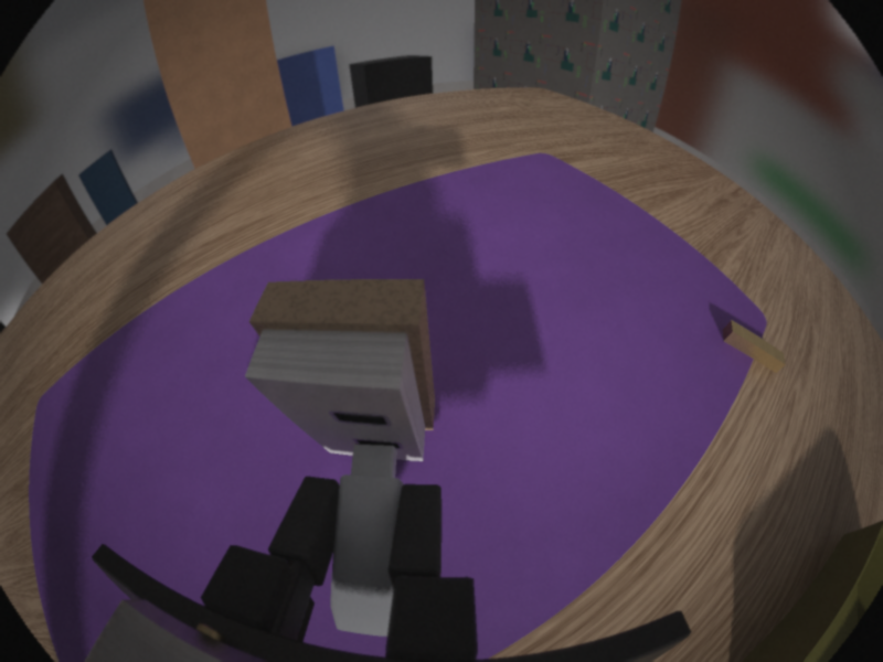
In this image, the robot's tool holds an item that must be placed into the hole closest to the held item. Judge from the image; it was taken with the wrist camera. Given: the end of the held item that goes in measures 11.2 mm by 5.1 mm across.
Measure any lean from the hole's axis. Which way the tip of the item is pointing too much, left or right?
It points too much to the left.
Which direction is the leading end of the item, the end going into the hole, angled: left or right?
left
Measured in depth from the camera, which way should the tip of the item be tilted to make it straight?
Toward the camera
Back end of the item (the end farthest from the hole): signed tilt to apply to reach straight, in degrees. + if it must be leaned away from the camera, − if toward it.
3°
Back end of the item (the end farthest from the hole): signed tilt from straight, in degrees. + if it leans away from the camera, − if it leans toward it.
-3°
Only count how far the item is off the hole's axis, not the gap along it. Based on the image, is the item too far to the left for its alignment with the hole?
Yes
